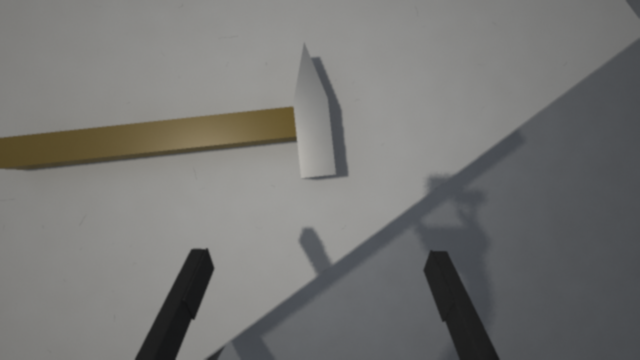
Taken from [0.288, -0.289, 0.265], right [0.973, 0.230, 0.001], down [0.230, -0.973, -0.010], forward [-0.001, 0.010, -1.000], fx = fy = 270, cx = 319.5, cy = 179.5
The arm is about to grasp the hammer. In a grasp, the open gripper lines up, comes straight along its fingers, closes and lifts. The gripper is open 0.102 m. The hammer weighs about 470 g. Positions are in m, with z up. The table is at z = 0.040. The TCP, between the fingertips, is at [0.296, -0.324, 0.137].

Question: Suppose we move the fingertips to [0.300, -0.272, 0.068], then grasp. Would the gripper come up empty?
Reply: Yes.
